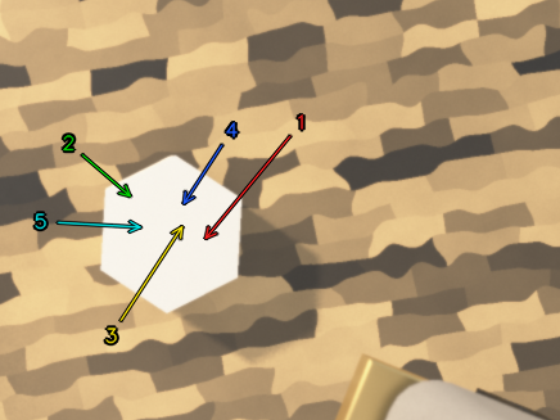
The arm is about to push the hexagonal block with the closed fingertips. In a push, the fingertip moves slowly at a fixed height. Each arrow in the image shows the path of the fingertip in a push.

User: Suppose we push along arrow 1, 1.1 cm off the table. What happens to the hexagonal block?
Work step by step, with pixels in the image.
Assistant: The push goes from [289, 136] to [205, 238].
In the image, it goes mostly down.
The center of mass is at [168, 230].
The push's line passes right of the center of mass.
Pushing down, right of the center of mass, turns it clockwise.
Answer: It slides, and turns clockwise by about 15° (seen from above).
